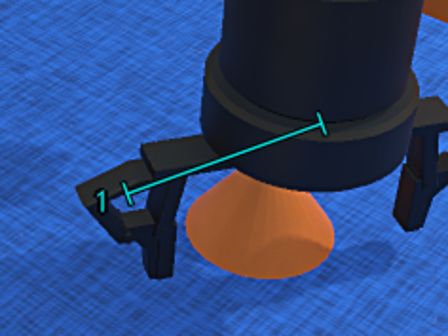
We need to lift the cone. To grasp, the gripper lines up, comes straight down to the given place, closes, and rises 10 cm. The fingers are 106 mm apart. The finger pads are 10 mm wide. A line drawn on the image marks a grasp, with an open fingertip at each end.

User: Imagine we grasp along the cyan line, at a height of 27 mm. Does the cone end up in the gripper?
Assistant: No.
